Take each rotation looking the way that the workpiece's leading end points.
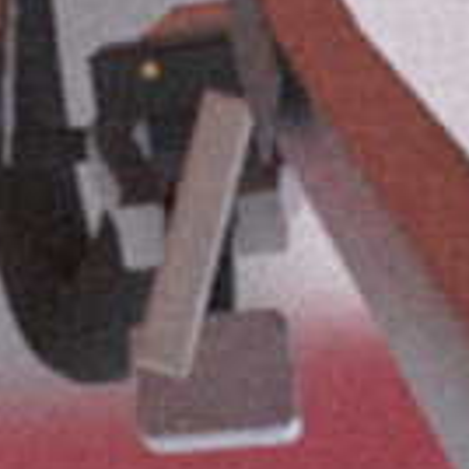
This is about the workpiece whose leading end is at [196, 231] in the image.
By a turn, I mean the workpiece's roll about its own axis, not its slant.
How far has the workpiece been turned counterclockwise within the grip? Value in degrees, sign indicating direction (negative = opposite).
22.2

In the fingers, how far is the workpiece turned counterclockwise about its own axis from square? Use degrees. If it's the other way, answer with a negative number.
22.2
